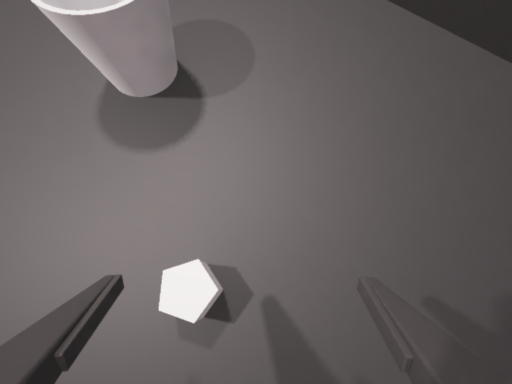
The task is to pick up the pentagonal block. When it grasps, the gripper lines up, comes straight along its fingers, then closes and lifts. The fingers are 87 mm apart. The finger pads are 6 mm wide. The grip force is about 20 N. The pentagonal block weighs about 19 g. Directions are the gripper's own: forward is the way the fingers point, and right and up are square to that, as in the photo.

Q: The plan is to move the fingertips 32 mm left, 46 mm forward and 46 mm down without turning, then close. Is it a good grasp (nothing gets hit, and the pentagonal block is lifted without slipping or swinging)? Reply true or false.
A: true
